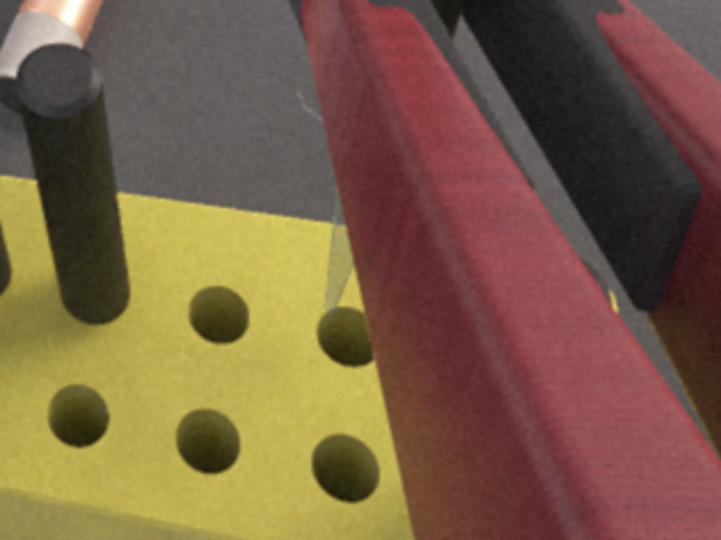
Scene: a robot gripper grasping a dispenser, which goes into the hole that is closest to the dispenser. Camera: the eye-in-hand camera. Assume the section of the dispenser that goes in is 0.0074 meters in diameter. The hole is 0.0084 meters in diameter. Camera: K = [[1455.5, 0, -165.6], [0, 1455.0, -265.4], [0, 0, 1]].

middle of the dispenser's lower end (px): (329, 308)
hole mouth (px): (348, 336)
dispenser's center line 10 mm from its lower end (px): (339, 271)
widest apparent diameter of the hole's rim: 68 px
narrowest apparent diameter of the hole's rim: 58 px
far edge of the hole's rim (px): (351, 307)
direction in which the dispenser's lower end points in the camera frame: [0.11, 0.74, 0.67]
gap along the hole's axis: 0.0049 m
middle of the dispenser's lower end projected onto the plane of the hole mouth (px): (328, 323)

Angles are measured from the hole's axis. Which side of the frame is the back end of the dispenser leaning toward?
Right

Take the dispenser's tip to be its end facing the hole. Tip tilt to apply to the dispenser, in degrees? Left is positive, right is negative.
-4.5°

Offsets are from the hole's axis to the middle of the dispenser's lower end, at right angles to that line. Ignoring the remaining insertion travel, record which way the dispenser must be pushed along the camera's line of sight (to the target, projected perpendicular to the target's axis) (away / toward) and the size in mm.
Toward, 1.2 mm

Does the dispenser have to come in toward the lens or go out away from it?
in

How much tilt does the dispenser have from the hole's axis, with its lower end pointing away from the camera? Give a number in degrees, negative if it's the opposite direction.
-3.7

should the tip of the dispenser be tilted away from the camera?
yes
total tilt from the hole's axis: 5.8 deg
